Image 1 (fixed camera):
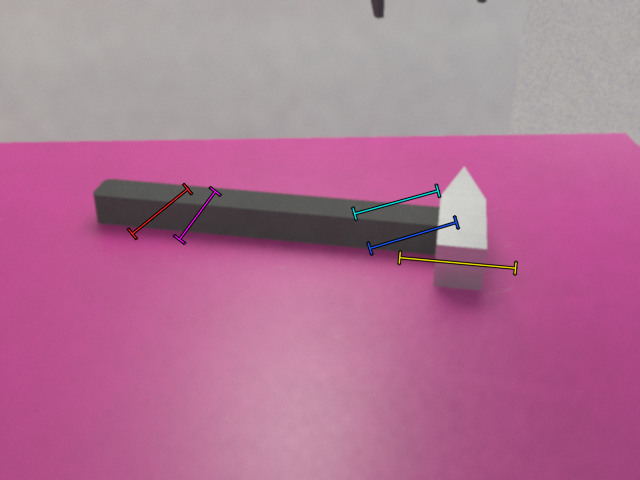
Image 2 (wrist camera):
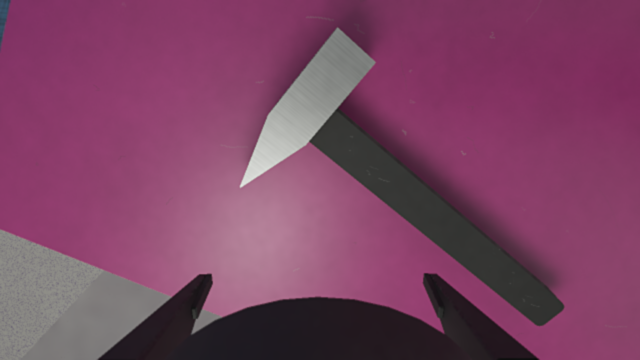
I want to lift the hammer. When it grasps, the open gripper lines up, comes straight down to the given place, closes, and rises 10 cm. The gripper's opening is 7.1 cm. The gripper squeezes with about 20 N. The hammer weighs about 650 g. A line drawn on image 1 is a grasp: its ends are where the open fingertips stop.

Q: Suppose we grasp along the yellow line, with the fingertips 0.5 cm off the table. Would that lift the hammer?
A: Yes
